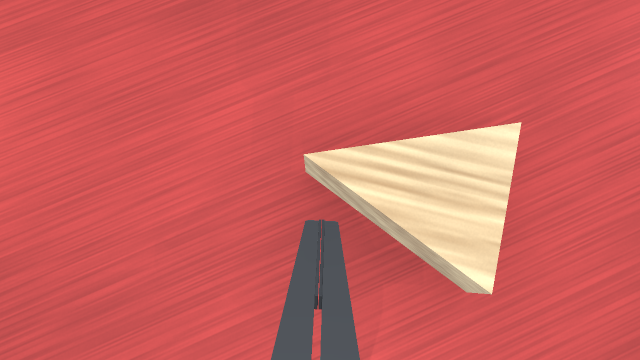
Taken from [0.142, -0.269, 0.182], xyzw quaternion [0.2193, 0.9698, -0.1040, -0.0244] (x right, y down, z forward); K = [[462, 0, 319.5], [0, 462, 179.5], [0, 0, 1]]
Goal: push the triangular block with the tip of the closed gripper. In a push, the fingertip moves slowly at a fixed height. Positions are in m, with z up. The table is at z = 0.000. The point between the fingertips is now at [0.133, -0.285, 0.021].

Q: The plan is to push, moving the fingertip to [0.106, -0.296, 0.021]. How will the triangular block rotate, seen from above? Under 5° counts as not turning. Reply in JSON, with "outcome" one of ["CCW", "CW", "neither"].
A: {"outcome": "CW"}

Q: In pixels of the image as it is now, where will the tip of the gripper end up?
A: [378, 165]
